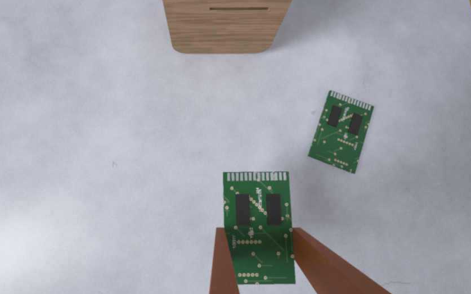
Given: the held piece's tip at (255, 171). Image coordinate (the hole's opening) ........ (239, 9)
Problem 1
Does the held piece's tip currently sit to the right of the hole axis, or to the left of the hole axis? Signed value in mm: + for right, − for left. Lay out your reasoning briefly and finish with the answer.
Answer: Tip at (255, 171), hole at (239, 9)
Gap along the axis ≈ 85.7 mm
Pushed straight in, it lands at (248, 10)
Its miss has a component of 9.0 px right
Scale that way ≈ 1.91 px/mm
Offset = 9.0 / 1.91 = 4.7 mm
So: 4.7
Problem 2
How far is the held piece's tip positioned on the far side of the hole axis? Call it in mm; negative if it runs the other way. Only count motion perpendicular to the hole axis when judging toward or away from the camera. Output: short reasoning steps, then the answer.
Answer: Tip at (255, 171), hole at (239, 9)
Gap along the axis ≈ 85.7 mm
Pushed straight in, it lands at (248, 10)
Its miss has a component of 2.5 px to the far side
Scale that way ≈ 1.21 px/mm
Offset = 2.5 / 1.21 = 2.1 mm
So: 2.1
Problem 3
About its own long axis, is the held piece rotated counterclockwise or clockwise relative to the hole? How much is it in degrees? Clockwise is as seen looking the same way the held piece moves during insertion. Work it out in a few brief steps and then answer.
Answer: Across its tip, its midline runs from (222, 172) to (288, 171)
Matched to the hole, that would run from (222, 172) to (288, 171)
So it's rolled about 0°
So: 0°
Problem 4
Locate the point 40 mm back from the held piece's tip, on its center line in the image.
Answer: (259, 263)
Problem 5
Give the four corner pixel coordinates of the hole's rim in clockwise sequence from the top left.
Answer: (209, 7), (268, 7), (267, 10), (209, 10)
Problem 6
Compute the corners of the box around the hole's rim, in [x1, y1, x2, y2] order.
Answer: [209, 7, 268, 10]
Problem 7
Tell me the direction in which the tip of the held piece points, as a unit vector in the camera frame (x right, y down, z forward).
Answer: [-0.01, -0.98, 0.17]
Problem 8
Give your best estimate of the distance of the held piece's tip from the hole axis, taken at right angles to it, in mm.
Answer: 5.1 mm
